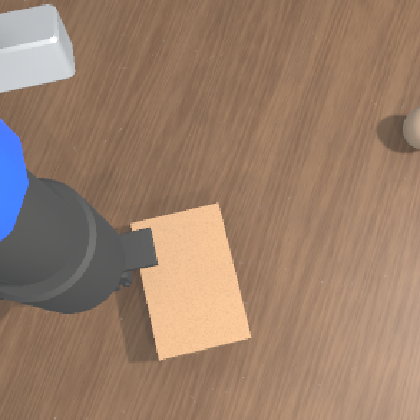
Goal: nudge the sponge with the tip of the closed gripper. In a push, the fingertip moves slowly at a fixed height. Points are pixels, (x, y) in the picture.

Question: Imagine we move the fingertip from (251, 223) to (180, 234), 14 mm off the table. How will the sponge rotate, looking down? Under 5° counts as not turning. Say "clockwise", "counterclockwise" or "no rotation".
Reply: counterclockwise
